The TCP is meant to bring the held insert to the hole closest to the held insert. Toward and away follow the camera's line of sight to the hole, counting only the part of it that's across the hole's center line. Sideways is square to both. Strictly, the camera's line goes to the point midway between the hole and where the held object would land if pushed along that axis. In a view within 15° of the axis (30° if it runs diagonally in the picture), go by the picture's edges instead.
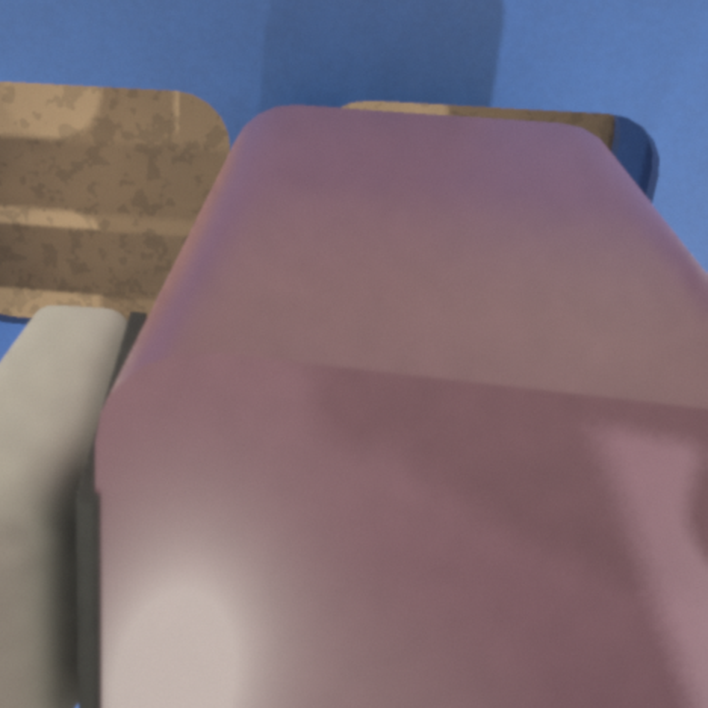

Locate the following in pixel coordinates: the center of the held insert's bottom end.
x=402, y=290
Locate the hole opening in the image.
x=462, y=269
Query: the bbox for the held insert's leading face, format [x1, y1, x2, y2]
[216, 100, 631, 464]
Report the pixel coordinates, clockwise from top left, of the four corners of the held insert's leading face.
x=233, y=100, x=631, y=127, x=558, y=464, x=216, y=421
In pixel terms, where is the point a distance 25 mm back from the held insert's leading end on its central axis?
x=409, y=400
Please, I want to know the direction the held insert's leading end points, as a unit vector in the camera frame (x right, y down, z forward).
[0.20, -0.38, 0.90]
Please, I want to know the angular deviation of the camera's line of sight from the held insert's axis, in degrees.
24
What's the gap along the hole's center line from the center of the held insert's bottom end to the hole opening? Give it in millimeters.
14 mm
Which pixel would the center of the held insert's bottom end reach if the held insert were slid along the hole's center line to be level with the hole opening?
x=392, y=247
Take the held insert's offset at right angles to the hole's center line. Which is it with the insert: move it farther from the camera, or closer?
Move it farther from the camera, 6 mm.
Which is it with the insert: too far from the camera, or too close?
Too close to the camera, 6 mm.
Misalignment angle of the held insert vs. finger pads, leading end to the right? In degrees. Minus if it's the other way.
6
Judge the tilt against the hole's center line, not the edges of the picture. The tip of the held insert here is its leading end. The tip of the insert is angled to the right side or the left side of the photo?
It is angled to the right side.
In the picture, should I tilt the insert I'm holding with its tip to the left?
Yes
